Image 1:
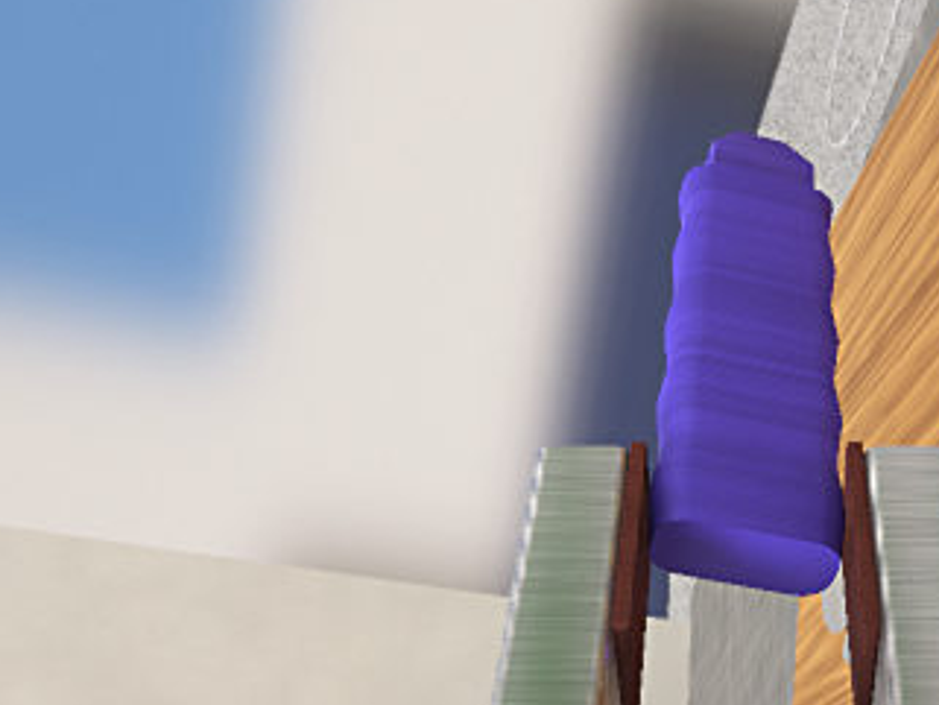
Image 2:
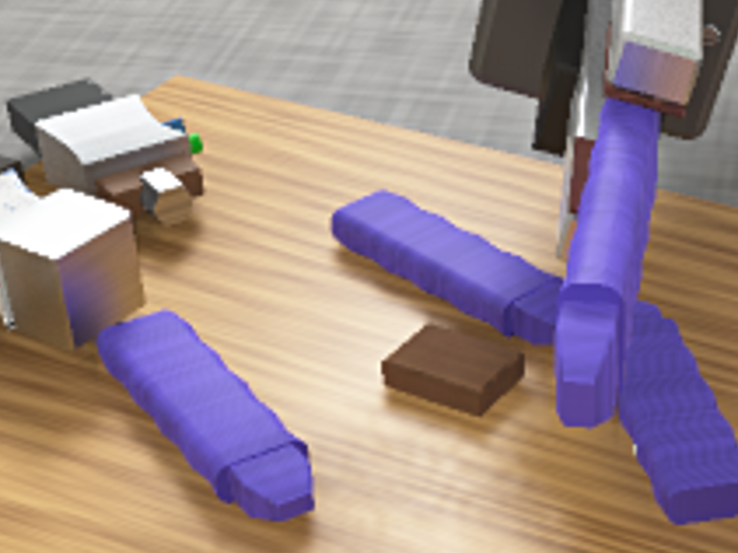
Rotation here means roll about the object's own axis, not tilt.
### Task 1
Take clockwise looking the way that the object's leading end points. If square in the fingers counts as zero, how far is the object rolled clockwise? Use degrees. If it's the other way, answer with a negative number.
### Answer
15

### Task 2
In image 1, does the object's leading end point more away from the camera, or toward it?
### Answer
away

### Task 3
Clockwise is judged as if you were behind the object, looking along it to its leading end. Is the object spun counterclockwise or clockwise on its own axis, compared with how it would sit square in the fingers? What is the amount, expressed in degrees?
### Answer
clockwise, 15°

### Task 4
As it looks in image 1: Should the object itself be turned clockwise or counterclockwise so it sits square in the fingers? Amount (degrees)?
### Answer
counterclockwise, 15°
